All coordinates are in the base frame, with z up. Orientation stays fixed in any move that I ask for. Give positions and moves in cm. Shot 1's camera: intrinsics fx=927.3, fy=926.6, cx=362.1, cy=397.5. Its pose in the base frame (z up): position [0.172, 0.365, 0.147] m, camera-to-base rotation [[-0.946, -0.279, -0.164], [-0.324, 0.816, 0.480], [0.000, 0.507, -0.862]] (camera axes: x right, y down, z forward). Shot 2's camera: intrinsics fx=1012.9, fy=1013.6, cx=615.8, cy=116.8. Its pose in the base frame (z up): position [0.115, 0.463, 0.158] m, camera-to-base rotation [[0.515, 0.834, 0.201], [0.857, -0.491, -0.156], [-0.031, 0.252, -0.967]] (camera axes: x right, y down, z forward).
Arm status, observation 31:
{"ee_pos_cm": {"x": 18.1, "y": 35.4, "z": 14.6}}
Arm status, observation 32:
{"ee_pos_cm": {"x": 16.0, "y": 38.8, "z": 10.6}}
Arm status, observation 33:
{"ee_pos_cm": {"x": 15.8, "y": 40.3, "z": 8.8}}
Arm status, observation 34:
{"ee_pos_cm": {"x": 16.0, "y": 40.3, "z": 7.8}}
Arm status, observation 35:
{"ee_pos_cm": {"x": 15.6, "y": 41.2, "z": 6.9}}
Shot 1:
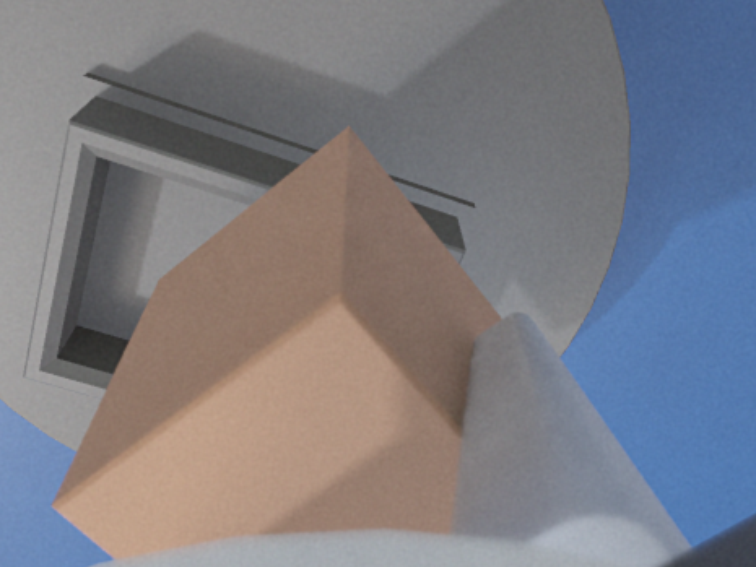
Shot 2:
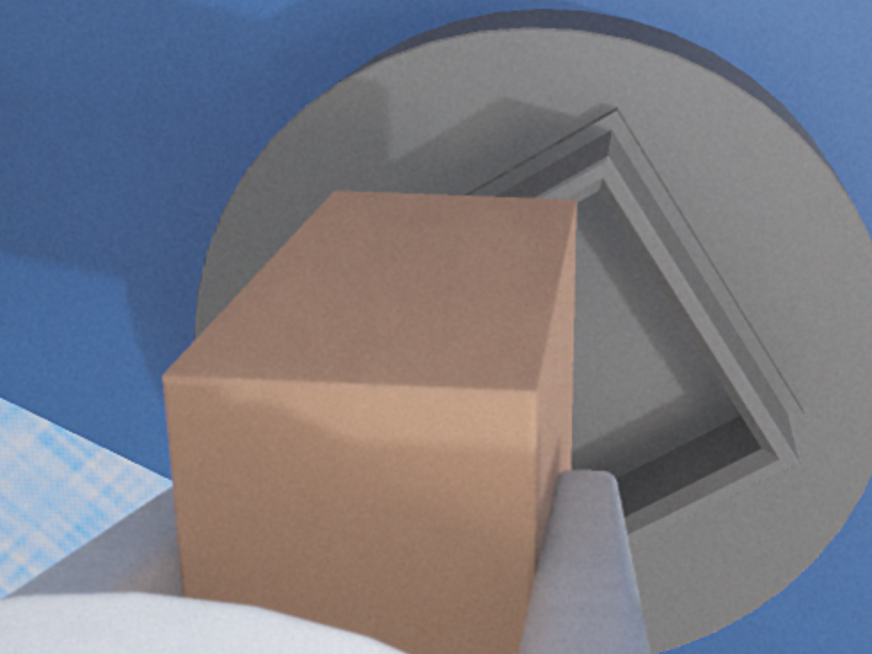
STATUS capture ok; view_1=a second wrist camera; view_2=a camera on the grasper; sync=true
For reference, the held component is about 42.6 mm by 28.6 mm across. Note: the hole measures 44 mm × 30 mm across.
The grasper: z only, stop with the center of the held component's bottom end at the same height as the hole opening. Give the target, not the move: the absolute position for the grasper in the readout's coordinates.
{"x": 15.6, "y": 41.2, "z": 5.7}
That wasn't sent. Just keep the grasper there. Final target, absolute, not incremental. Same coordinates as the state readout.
{"x": 15.6, "y": 41.2, "z": 6.9}
